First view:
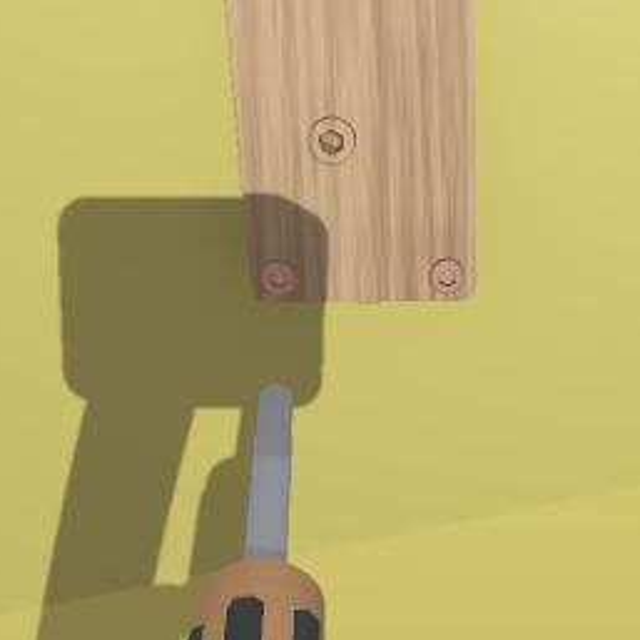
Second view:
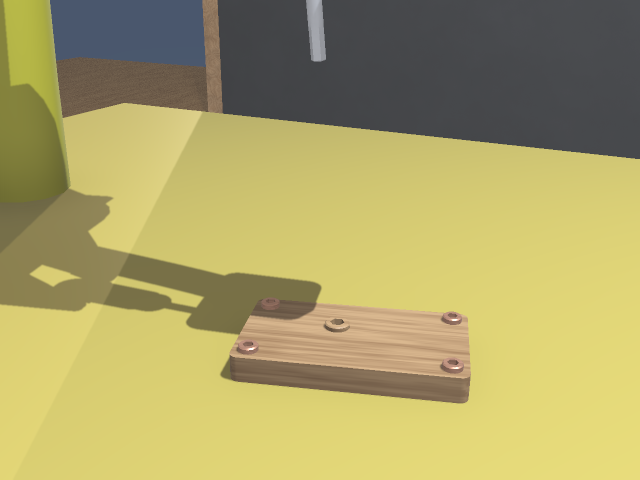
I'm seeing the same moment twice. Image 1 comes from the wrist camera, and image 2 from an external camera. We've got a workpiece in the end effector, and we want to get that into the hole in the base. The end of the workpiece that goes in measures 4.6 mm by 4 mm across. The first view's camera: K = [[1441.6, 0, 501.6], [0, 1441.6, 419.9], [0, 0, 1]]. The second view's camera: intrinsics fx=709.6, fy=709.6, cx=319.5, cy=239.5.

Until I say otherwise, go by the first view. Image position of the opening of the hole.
(331, 142)
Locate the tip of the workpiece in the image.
(276, 397)
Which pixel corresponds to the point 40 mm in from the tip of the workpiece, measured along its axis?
(263, 592)
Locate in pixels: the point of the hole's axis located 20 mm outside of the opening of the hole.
(322, 177)
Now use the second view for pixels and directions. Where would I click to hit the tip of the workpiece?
(318, 60)
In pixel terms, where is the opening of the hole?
(337, 321)
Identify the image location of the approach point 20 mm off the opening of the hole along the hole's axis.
(338, 268)
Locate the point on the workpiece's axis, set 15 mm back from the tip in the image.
(314, 8)
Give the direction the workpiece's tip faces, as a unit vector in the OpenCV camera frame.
[0.08, 0.90, 0.42]
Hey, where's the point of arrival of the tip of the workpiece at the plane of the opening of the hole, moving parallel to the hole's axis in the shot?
(317, 319)
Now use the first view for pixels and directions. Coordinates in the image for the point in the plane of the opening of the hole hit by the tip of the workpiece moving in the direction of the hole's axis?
(330, 179)
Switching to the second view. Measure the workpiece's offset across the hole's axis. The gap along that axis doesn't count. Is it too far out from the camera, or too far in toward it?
Too far out from the camera, 1.6 mm.
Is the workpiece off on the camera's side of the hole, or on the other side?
the other side
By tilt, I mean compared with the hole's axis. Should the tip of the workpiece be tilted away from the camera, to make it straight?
No
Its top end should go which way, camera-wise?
Away from the camera.
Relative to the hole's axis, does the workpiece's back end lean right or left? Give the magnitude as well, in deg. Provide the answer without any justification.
left, 5°
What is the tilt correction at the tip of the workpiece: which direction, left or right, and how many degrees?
Left, 5°
